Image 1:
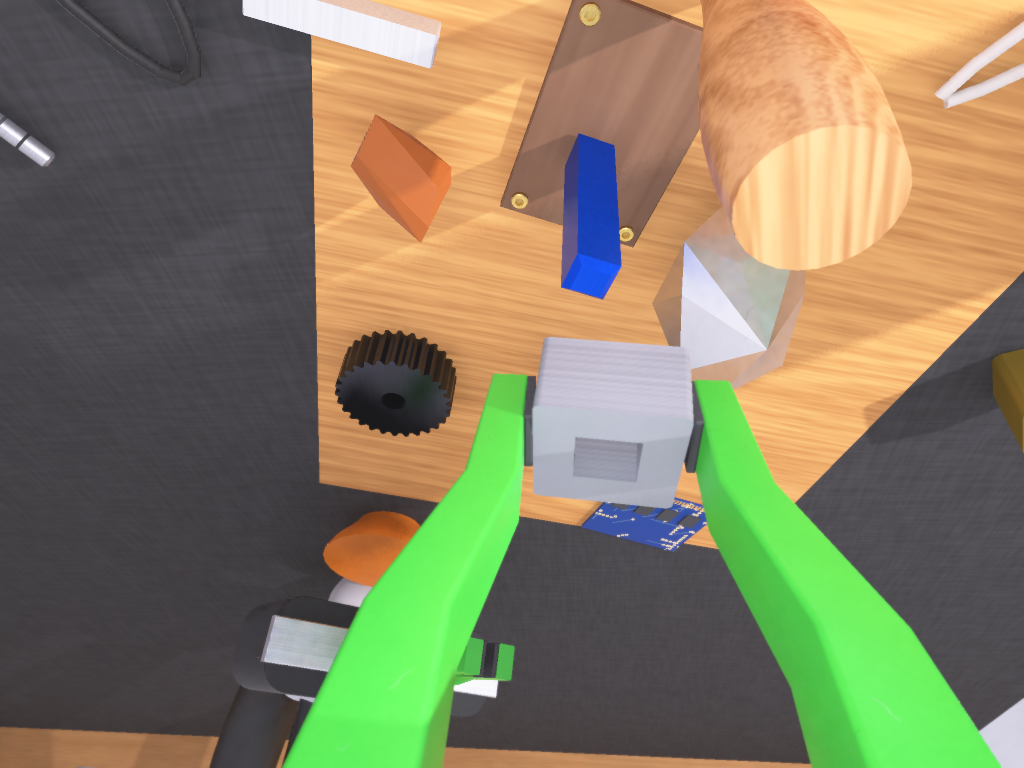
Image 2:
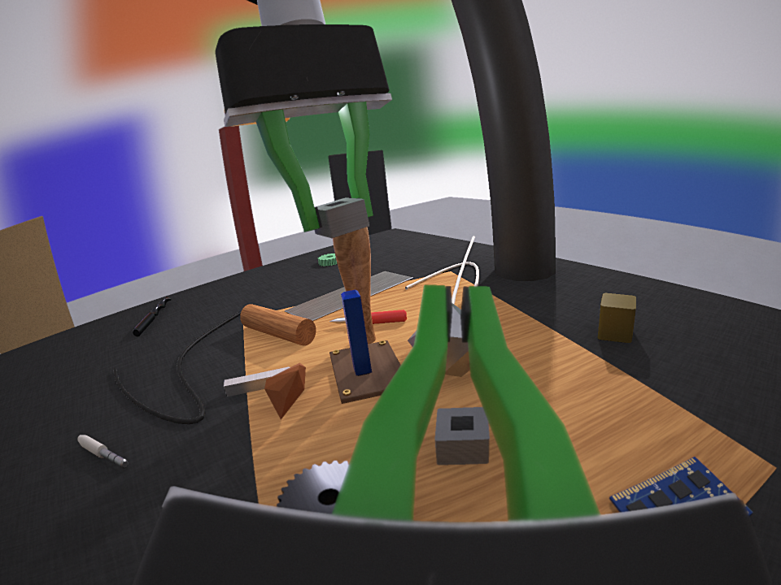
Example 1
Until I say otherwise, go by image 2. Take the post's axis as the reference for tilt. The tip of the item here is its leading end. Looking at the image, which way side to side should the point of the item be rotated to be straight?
Left
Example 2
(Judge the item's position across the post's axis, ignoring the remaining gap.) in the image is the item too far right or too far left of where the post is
too far right
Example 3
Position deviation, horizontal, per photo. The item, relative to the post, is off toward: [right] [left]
Right
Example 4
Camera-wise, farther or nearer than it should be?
Farther
